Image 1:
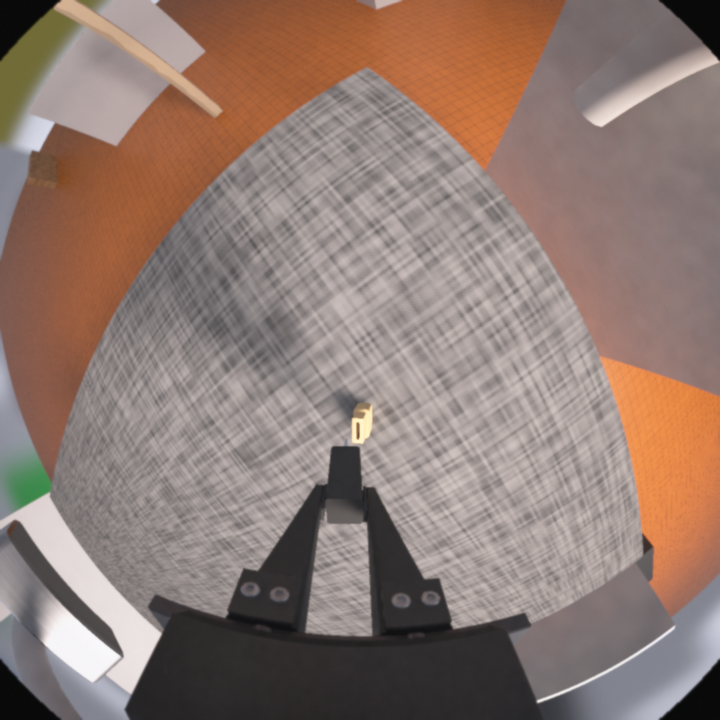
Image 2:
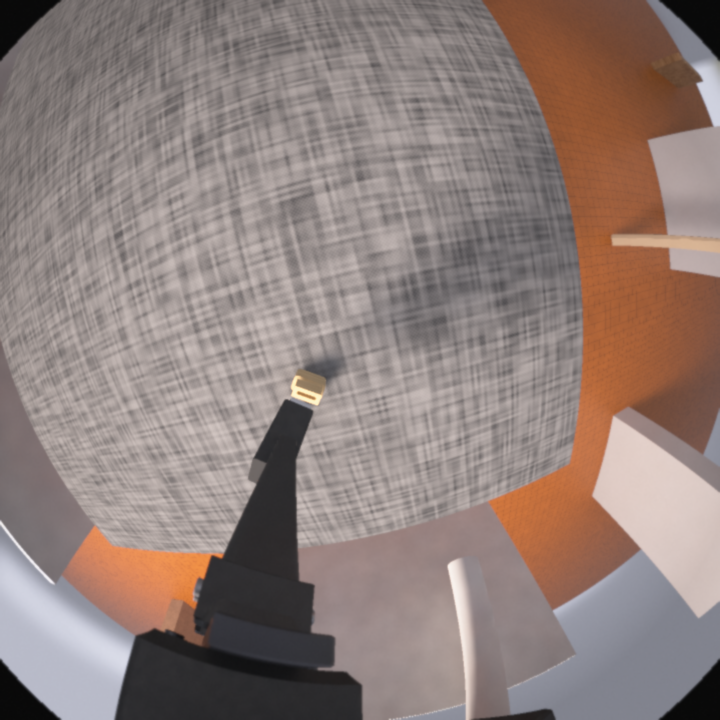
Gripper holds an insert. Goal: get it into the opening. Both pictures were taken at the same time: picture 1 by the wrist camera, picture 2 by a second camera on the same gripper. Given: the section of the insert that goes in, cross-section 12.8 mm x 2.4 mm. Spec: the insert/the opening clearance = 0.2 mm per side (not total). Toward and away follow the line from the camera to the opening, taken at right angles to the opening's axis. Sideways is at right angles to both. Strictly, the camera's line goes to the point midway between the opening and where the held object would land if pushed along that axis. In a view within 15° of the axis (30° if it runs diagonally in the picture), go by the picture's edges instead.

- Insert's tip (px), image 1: [345, 447]
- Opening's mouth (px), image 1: [357, 431]
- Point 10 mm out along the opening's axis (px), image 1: [354, 437]
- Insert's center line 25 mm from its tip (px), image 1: [345, 471]
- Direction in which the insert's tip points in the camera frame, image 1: [-0.03, -0.26, 0.96]
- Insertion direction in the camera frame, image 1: [0.17, -0.17, 0.97]
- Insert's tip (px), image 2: [301, 402]
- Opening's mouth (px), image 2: [306, 395]
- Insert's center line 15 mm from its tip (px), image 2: [293, 418]
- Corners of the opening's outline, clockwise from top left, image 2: [297, 390], [316, 397], [315, 400], [296, 394]
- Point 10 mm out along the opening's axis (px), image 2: [304, 402]
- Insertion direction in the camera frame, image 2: [-0.08, -0.29, 0.95]
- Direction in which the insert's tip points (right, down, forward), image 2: [0.09, -0.43, 0.90]
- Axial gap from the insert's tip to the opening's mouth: 20 mm
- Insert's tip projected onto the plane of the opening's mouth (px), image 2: [304, 389]
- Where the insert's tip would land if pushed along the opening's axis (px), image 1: [352, 434]
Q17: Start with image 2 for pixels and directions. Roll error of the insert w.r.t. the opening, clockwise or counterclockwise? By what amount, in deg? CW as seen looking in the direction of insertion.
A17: 0.4° clockwise
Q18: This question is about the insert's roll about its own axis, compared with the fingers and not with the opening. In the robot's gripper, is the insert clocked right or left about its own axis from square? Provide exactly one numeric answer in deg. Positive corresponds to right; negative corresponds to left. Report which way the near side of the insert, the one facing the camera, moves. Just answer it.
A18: -3.1
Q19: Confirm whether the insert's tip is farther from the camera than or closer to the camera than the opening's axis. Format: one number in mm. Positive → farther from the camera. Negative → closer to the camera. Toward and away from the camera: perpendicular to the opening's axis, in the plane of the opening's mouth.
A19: -4
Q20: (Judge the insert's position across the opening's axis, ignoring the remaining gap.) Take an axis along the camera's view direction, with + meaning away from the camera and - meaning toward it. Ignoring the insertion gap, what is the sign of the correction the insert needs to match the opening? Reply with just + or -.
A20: +
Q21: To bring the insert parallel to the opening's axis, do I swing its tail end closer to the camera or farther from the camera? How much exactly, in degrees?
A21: 11.0° closer
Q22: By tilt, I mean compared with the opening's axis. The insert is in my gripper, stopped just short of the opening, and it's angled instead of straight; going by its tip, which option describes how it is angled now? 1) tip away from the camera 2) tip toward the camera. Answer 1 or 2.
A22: 2
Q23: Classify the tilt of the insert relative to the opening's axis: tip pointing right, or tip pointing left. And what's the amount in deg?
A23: 6.9° right
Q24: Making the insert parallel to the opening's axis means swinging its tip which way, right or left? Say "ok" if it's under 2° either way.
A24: Left
